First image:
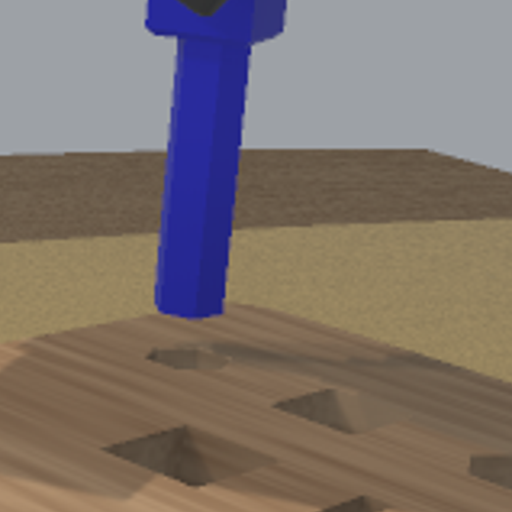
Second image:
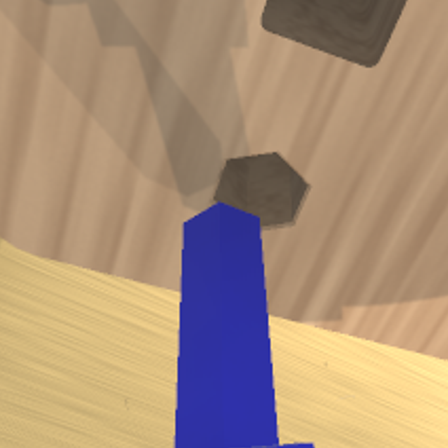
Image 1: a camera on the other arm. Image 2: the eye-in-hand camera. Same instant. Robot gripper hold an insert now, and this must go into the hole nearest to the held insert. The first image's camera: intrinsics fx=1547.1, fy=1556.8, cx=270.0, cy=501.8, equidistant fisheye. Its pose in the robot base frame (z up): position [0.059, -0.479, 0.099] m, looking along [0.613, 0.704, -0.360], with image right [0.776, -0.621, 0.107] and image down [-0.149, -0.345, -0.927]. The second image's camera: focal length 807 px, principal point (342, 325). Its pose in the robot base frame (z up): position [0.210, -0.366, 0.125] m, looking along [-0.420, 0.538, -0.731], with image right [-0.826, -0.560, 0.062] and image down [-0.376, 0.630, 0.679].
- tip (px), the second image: (223, 238)
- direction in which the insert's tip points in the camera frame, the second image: [-0.12, -0.66, 0.74]
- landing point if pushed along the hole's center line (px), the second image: (225, 210)
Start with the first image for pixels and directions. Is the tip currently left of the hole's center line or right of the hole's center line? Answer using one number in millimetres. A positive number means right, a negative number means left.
-0.7
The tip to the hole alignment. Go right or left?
right
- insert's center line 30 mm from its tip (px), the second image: (228, 427)
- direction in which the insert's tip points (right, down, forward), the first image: [-0.11, 0.90, 0.42]
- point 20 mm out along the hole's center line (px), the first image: (202, 214)
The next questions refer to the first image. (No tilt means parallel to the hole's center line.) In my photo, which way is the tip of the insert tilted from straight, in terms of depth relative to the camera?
Away from the camera
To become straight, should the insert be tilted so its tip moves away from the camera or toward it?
It should be tilted so its tip moves toward the camera.
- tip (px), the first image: (188, 307)
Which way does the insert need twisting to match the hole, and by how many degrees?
Clockwise, 22°
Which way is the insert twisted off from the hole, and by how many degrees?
Counterclockwise, 22°
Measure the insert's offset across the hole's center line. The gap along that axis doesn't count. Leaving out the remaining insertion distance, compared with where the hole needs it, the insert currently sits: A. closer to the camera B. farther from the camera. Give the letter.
B
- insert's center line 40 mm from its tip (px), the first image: (216, 20)
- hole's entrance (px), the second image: (260, 193)
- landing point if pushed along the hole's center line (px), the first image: (184, 347)
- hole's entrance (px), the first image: (188, 357)
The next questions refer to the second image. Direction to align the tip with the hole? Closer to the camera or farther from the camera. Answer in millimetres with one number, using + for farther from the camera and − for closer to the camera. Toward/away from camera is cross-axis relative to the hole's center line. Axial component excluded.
-2.8
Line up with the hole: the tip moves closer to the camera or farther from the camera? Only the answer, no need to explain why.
closer
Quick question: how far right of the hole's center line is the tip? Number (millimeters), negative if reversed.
-4.1
